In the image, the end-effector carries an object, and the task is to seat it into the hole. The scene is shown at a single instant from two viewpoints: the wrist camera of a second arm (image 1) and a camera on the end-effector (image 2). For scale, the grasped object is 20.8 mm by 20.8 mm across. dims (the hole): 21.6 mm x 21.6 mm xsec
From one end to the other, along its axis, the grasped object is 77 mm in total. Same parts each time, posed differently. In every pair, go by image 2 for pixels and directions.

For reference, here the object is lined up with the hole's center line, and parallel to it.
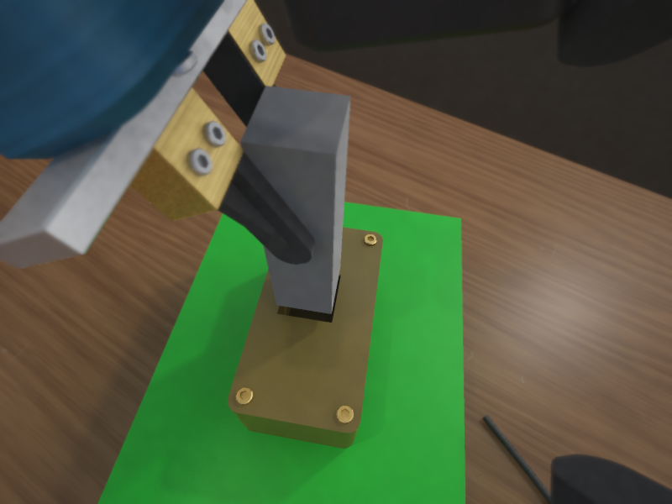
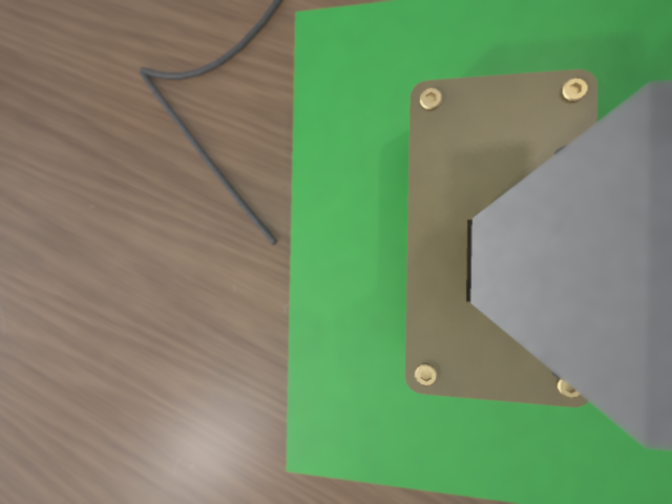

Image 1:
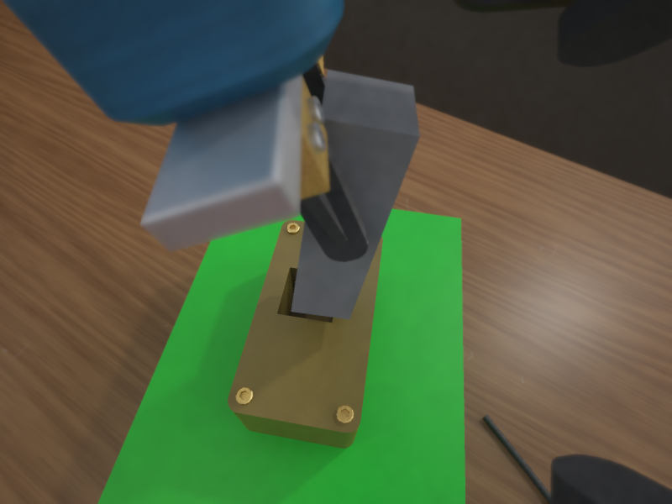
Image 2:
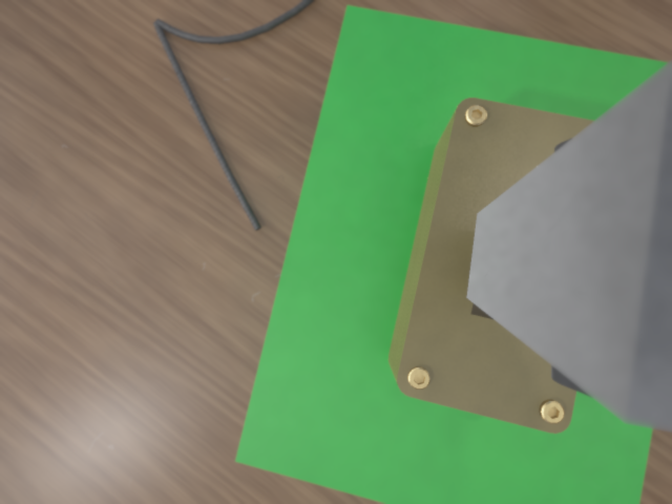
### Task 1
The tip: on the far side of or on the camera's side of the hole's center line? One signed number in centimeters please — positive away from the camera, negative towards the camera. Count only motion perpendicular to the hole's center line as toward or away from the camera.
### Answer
-0.43
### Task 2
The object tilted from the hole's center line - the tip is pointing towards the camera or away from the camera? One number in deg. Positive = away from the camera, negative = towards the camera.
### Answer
9

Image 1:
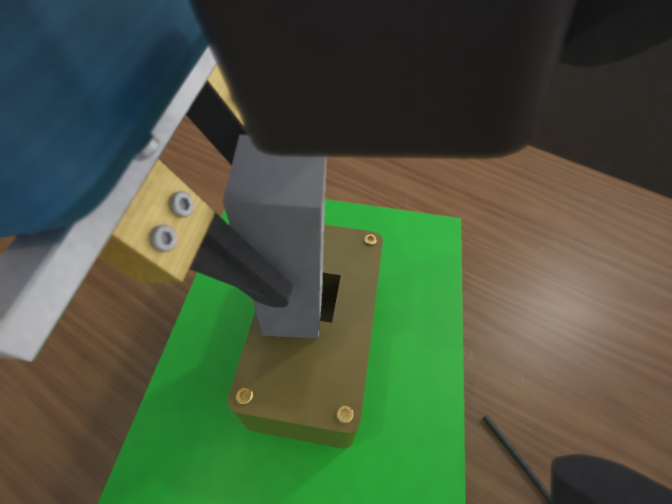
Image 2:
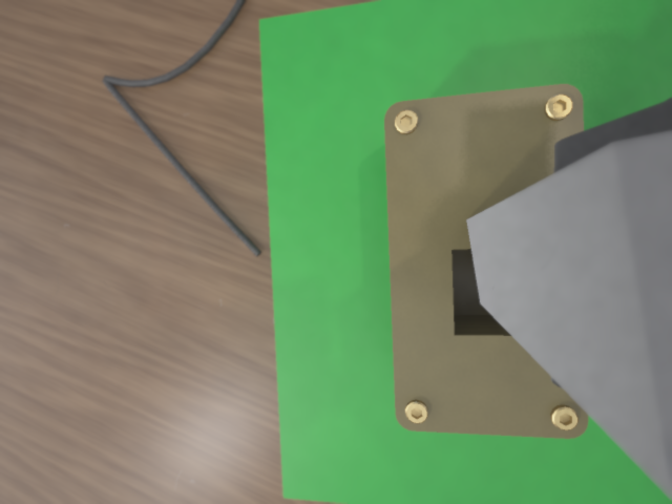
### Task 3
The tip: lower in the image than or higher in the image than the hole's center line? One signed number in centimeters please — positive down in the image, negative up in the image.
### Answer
-0.92
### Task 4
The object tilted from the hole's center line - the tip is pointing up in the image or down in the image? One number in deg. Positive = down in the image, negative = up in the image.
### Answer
1
